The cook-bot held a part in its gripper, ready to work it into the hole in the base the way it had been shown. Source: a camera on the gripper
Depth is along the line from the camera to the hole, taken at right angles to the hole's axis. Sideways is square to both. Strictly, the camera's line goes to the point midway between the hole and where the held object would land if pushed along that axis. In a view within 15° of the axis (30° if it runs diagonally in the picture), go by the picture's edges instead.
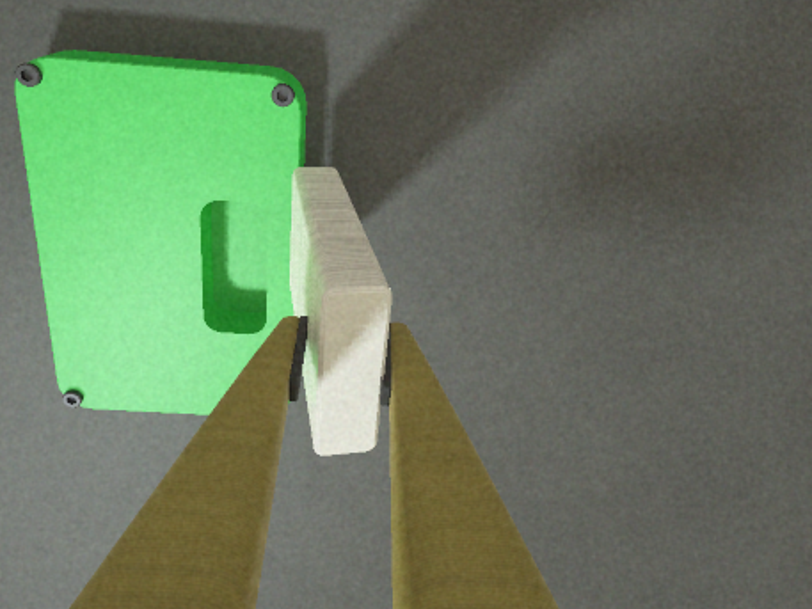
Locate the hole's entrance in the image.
(234, 270)
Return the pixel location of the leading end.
(312, 228)
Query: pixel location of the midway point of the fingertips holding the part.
(344, 327)
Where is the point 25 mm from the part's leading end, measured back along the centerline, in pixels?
(322, 265)
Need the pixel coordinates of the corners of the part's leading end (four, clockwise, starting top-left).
(295, 168), (335, 169), (328, 283), (292, 284)
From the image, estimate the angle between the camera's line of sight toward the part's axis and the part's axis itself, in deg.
25.2°
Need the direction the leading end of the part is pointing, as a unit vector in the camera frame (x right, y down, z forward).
[-0.21, -0.38, 0.90]
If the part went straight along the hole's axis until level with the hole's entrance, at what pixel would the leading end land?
(314, 223)
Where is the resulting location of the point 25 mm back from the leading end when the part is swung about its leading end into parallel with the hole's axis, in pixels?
(305, 264)
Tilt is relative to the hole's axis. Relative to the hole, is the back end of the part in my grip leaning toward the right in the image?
Yes
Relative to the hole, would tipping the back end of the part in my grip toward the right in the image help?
No
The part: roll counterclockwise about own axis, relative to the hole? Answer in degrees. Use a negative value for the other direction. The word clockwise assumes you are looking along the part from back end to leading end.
0.0
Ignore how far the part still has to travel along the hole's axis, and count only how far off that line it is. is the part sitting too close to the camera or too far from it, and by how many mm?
too close to the camera, 25.5 mm
